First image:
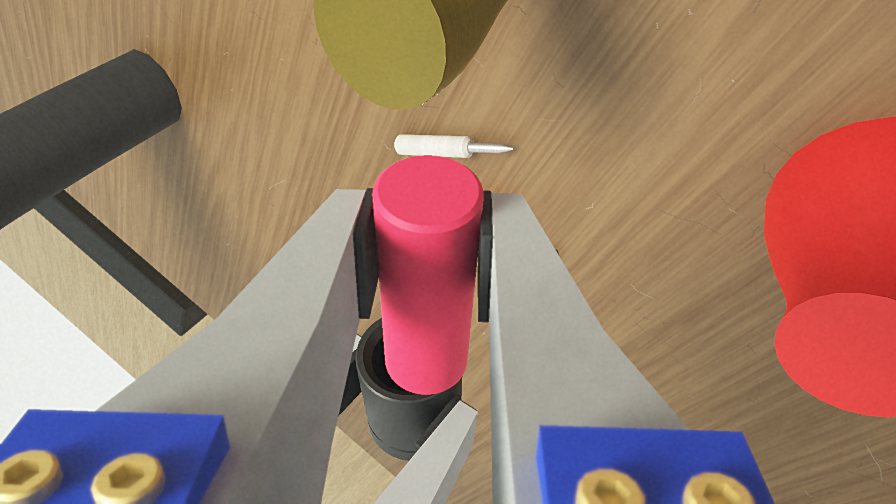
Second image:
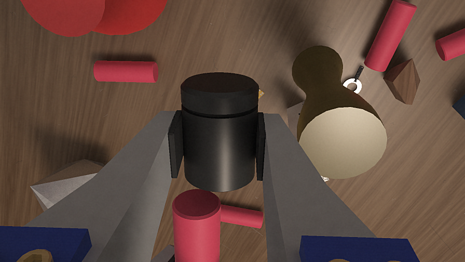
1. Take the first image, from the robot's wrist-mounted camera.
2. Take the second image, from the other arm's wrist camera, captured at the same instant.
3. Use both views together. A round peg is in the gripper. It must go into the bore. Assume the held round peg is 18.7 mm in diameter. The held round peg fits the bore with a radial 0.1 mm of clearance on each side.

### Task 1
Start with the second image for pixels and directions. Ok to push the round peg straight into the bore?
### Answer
No. Move the round peg 9.0 mm to the right and 3.1 mm further from the camera. Then guide it straight in.

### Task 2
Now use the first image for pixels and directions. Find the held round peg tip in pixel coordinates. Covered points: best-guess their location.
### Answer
[426, 359]

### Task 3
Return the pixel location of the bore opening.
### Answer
[409, 353]

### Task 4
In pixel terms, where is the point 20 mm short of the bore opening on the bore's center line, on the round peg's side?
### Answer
[405, 306]

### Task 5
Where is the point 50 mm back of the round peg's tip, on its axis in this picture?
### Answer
[428, 205]

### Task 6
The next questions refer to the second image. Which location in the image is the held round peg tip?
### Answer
[196, 202]

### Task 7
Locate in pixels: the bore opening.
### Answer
[219, 172]

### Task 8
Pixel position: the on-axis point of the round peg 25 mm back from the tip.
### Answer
[197, 250]

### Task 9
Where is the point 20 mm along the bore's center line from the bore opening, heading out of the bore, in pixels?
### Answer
[219, 215]

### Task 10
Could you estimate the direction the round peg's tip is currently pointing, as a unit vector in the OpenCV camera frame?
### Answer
[0.03, -0.90, -0.44]

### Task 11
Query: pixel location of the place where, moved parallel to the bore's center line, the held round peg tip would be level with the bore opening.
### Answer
[195, 177]

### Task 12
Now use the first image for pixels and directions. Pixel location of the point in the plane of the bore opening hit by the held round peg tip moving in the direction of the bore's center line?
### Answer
[427, 383]
